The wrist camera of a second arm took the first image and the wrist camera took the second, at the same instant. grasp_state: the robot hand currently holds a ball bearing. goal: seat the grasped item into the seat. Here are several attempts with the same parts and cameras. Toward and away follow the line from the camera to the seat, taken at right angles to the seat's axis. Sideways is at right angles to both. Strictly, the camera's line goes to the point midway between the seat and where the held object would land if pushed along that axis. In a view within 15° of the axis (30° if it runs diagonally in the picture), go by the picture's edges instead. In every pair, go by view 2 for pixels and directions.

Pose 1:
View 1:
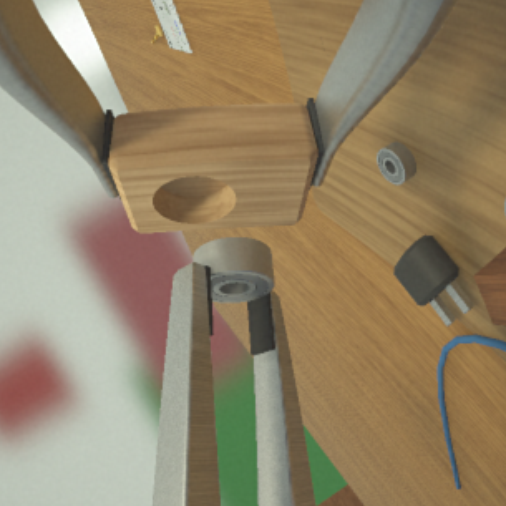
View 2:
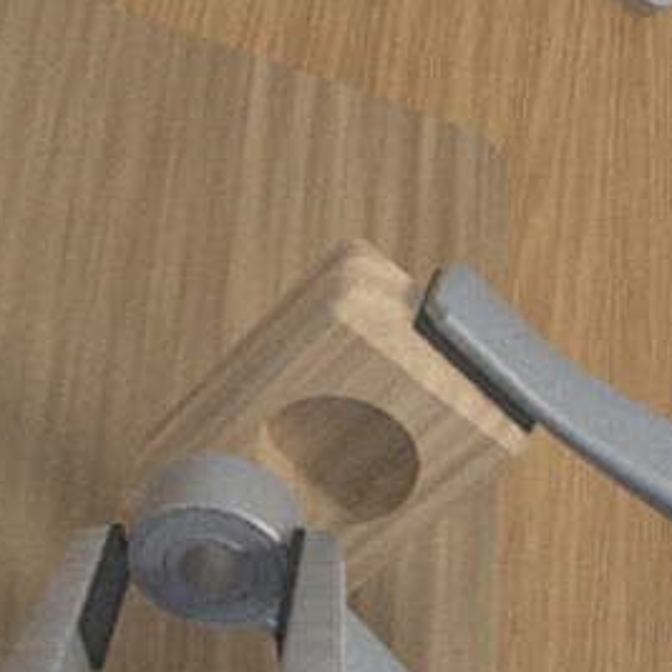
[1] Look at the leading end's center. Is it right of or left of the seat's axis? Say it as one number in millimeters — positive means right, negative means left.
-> -12
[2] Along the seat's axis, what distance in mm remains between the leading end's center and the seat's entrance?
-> 11 mm

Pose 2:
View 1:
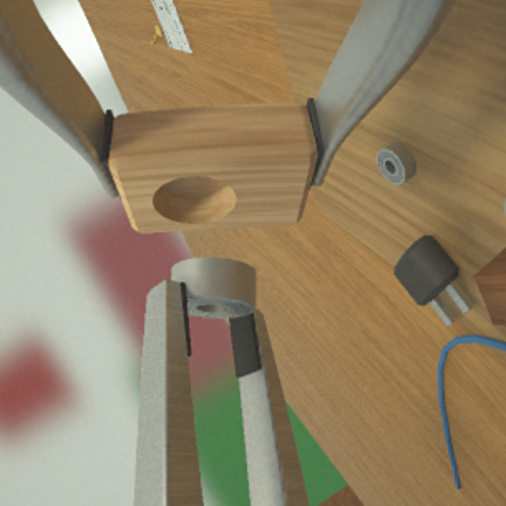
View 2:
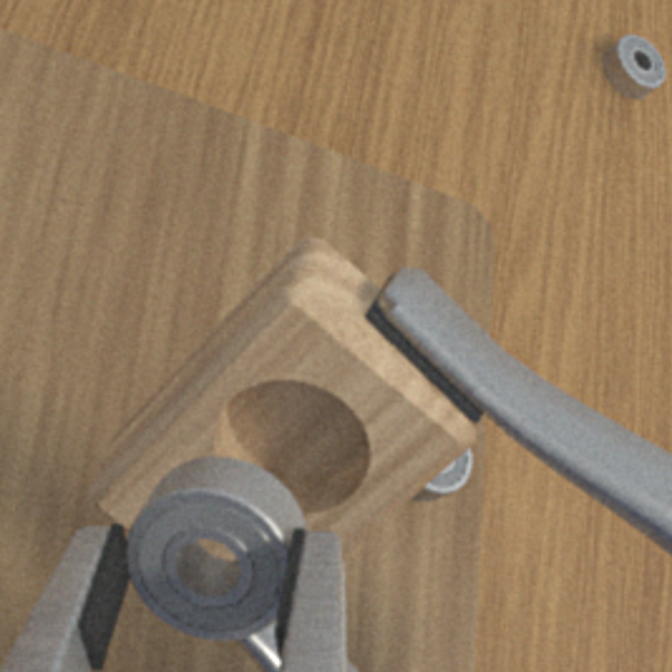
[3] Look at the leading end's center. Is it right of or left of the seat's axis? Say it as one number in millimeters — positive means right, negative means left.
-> -5
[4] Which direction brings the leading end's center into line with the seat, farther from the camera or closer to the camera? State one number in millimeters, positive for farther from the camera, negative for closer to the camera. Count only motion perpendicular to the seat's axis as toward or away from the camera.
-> -2
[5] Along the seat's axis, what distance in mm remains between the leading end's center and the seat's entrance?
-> 18 mm

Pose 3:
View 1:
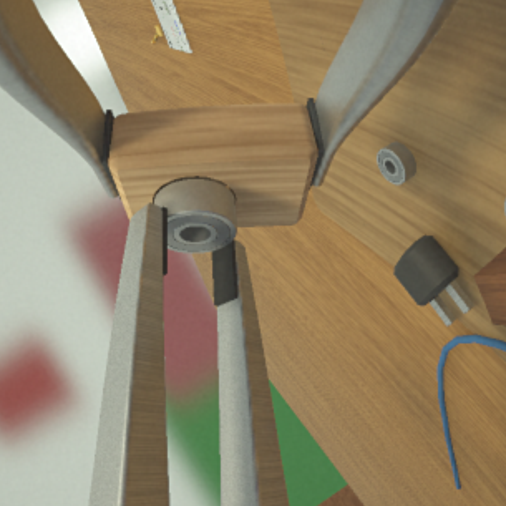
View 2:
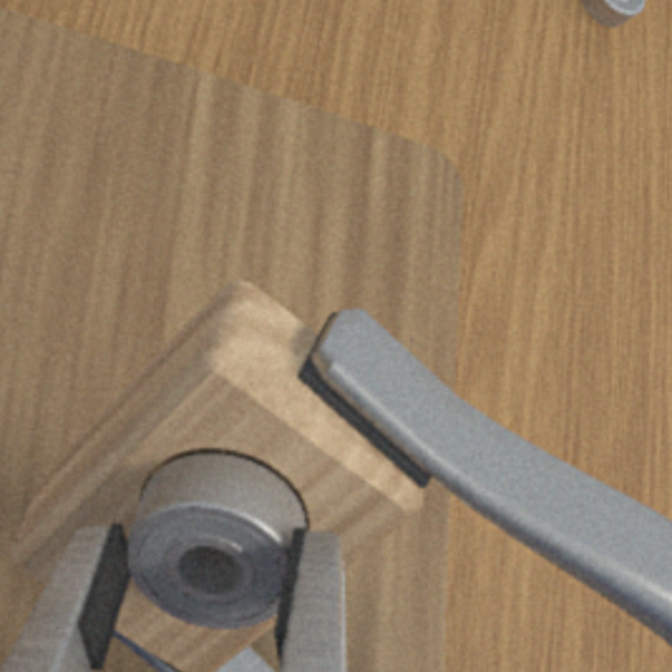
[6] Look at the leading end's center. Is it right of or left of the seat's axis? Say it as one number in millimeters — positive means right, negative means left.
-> 0
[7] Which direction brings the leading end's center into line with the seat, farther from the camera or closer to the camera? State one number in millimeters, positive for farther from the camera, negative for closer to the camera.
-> 0
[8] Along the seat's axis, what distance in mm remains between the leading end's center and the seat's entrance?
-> 1 mm

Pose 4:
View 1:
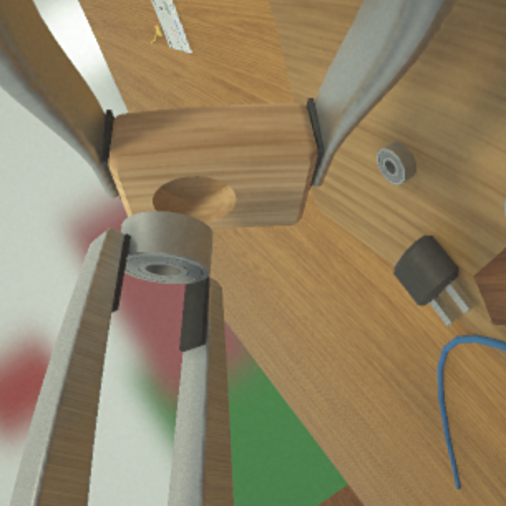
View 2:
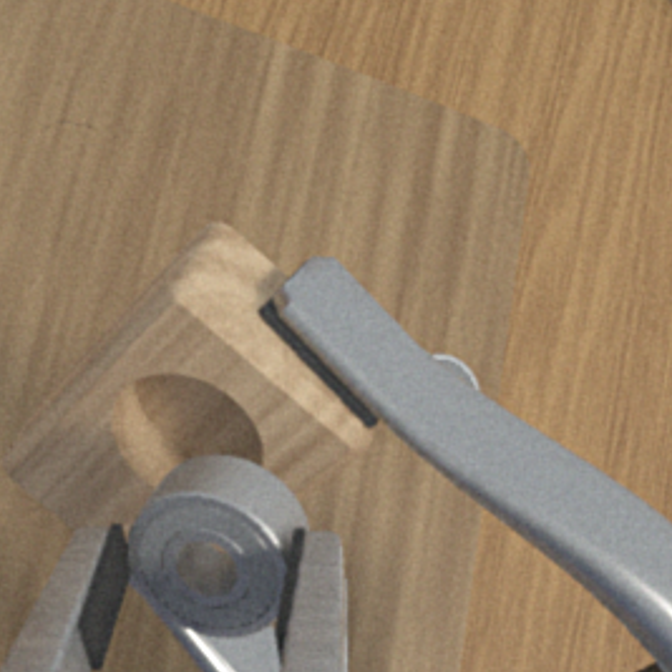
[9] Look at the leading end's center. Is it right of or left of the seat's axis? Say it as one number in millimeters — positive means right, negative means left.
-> 10
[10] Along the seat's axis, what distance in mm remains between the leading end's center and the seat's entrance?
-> 13 mm

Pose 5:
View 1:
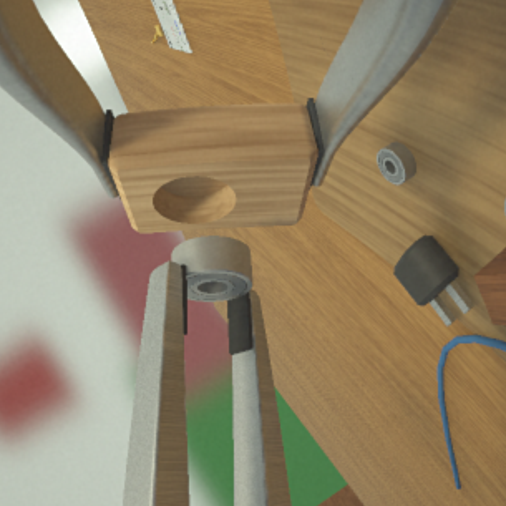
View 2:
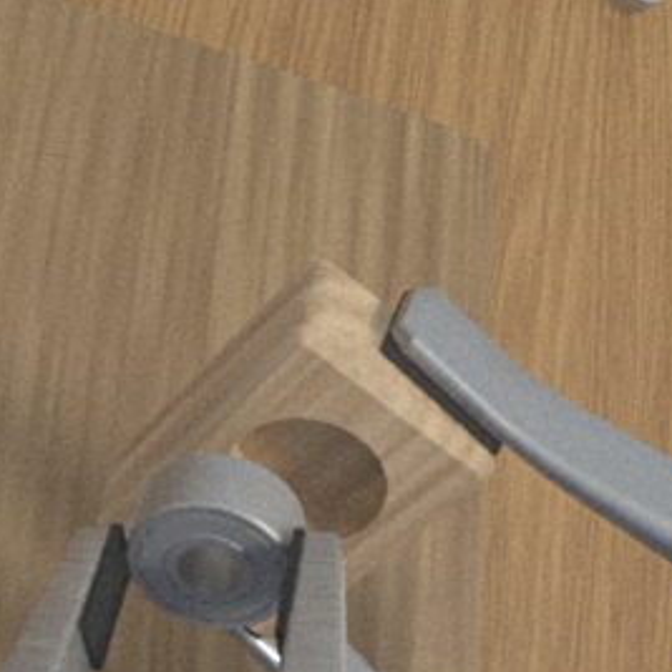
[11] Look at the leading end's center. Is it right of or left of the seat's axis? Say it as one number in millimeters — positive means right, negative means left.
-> -9
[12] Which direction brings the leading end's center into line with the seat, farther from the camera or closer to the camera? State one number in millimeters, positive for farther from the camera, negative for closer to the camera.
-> 1
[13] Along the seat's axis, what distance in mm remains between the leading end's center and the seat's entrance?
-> 11 mm
